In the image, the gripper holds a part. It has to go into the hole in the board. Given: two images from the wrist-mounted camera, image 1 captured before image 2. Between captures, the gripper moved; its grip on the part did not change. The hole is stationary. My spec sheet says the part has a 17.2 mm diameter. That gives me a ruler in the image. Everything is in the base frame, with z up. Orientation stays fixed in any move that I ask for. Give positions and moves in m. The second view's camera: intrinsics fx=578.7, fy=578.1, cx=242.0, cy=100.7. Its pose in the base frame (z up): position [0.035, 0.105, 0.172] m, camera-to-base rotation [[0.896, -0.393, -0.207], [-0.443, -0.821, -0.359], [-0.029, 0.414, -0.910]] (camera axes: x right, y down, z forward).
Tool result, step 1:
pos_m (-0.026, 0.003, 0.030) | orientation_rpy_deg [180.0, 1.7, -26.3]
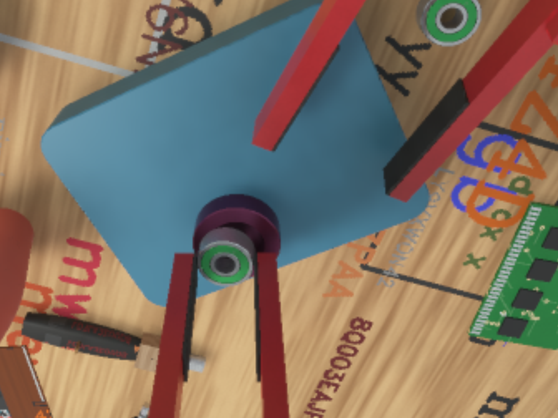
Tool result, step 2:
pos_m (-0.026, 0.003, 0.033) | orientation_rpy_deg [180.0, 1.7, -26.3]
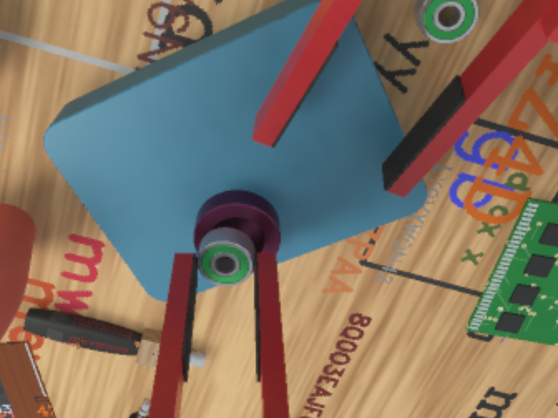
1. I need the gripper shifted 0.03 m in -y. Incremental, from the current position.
(0.000, -0.030, 0.000)
